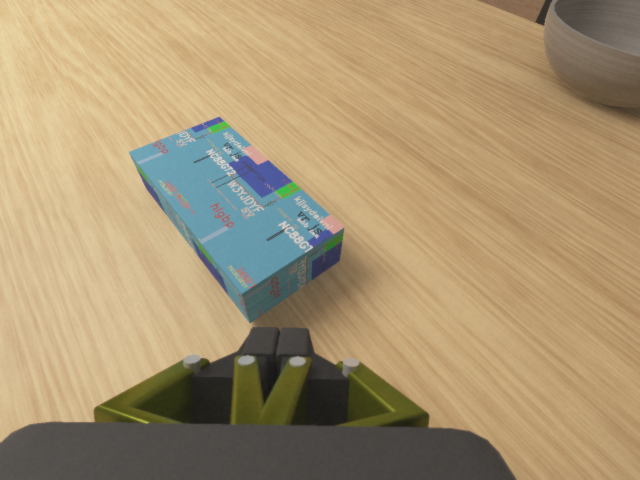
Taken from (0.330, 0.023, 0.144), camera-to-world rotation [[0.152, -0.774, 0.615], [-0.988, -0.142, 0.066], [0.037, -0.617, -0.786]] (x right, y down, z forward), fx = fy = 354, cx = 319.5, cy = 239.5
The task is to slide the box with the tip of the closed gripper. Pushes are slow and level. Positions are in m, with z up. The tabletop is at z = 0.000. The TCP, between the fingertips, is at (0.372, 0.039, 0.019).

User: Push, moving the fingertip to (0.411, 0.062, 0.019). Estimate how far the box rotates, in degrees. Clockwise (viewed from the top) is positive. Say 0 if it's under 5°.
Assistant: 0

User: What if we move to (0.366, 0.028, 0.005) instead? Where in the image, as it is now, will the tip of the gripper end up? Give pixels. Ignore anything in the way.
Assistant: (306, 391)

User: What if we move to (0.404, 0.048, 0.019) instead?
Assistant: (276, 279)
